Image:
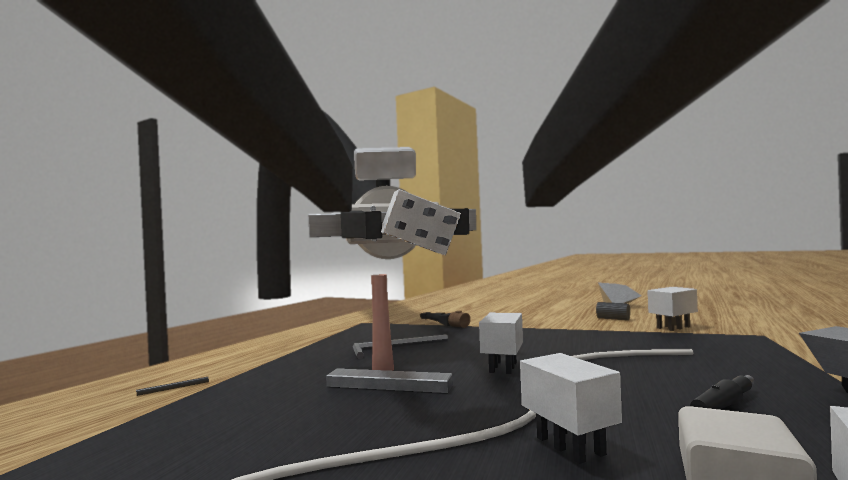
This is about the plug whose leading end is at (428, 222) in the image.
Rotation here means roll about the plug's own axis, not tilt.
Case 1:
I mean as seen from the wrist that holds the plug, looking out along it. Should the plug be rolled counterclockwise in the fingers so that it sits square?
No
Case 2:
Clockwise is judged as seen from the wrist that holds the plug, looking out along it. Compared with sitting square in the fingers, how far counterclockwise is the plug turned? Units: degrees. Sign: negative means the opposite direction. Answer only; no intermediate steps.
23
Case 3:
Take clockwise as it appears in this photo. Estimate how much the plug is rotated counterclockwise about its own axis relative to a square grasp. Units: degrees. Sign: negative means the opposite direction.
-23
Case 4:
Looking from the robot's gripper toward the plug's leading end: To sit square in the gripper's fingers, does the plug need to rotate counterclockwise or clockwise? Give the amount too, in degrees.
Clockwise, 23 degrees
